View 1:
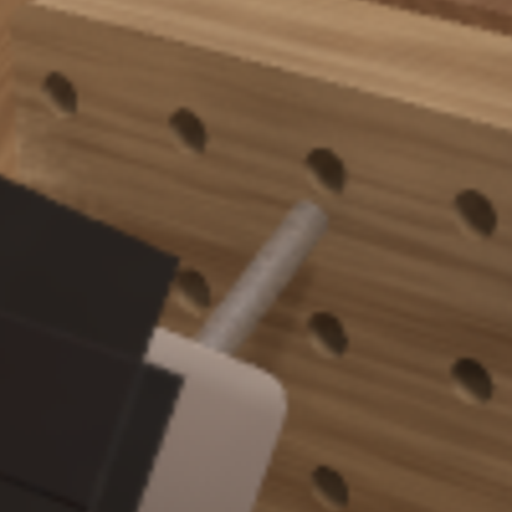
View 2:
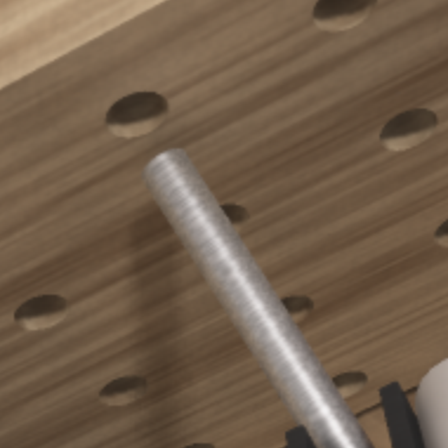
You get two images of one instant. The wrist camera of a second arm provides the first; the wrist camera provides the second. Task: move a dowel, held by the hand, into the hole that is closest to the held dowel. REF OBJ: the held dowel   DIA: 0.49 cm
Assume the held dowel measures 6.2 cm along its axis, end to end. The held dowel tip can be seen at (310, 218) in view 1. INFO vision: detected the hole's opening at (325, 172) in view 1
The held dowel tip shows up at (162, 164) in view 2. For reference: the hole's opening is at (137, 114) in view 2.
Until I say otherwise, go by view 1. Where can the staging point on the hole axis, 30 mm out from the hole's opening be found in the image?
(162, 255)
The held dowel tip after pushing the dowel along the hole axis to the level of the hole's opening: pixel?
(323, 211)
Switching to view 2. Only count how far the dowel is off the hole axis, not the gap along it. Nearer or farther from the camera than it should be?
farther
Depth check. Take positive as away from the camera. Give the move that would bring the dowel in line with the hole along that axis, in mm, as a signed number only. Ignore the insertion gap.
-5
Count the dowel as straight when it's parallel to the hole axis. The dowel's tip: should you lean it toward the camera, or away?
away
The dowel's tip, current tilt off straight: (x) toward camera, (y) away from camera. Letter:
x
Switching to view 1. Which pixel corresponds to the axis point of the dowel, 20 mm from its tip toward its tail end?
(232, 322)
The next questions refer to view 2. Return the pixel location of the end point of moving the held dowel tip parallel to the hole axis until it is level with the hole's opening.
(155, 144)
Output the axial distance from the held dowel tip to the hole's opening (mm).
3 mm
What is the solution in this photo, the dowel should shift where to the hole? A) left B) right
A
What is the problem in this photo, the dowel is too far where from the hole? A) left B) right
B
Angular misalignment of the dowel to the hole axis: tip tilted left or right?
Left
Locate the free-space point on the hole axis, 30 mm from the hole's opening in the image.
(227, 373)
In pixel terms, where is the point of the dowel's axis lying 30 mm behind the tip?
(326, 421)
